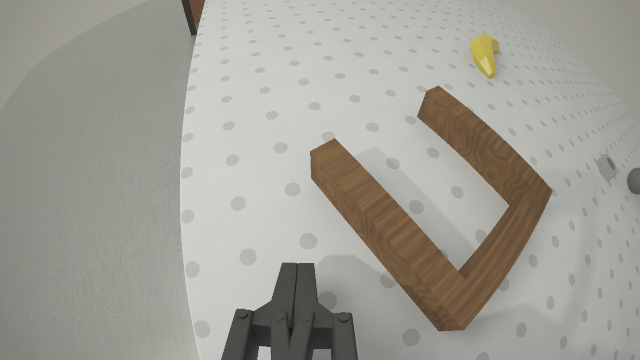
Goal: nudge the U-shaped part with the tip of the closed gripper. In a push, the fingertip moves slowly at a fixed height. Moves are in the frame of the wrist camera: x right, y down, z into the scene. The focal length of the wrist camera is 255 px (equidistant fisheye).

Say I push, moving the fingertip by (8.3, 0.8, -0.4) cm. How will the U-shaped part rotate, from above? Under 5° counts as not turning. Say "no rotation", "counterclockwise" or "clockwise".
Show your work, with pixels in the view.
The push goes from (298, 275) to (447, 283).
In the view, it goes mostly right.
The center of mass is at (462, 201).
The push's line passes below the center of mass.
Pushing right, below the center of mass, turns it counterclockwise.
Answer: counterclockwise
